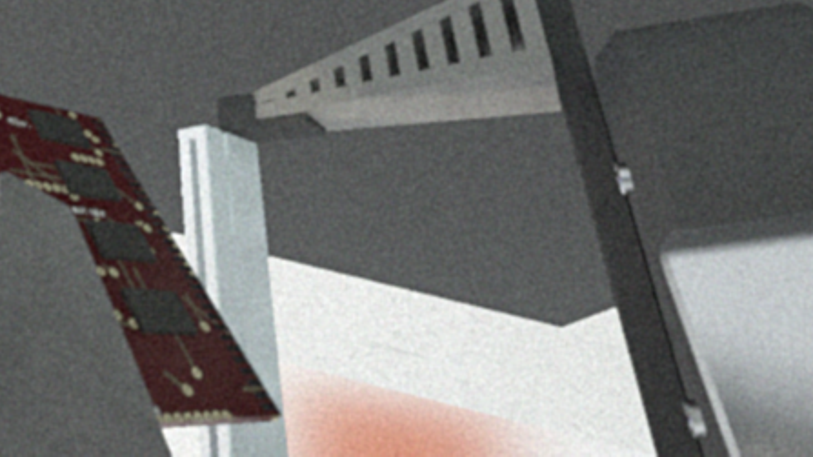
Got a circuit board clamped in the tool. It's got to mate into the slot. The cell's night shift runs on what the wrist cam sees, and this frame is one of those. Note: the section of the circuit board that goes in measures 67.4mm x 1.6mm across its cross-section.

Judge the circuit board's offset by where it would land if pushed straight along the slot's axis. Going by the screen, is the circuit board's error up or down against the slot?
The error is up on the screen.
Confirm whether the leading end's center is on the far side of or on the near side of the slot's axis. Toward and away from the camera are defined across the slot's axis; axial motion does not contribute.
Near side
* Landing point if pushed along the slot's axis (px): (229, 254)
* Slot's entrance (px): (203, 301)
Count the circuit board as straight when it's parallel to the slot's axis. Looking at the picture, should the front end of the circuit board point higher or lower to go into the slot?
lower
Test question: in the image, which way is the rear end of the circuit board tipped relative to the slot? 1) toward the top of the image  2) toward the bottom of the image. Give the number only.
2
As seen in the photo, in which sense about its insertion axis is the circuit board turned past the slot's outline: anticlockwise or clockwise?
anticlockwise
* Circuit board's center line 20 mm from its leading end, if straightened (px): (107, 231)
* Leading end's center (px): (174, 243)
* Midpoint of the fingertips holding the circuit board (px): (23, 205)
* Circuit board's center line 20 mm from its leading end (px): (94, 233)
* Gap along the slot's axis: 20 mm
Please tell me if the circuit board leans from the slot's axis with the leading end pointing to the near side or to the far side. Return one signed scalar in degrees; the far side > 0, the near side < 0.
-8
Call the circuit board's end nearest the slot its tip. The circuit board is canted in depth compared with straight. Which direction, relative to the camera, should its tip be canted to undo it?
Away from the camera
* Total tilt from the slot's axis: 8°
